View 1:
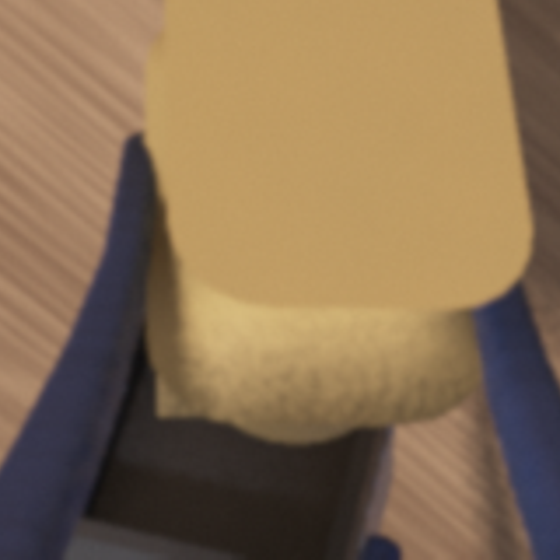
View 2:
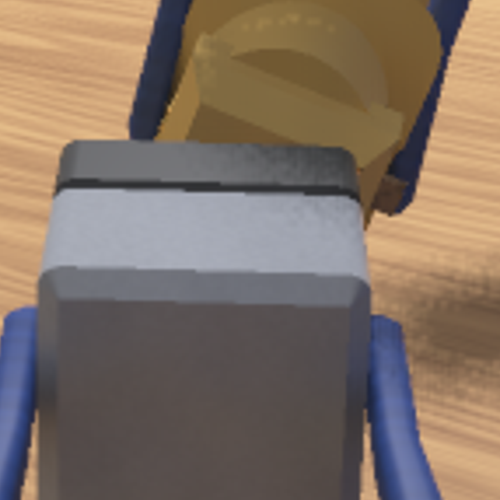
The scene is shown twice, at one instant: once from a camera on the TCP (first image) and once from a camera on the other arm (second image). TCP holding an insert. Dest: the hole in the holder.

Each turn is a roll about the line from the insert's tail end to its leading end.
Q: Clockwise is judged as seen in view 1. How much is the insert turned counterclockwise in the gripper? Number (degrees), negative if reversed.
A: +5

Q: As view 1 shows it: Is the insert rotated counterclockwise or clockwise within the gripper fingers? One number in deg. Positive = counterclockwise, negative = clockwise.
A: +5

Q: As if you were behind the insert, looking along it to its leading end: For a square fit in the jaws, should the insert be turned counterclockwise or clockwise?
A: clockwise

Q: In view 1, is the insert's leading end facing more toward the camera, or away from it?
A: away
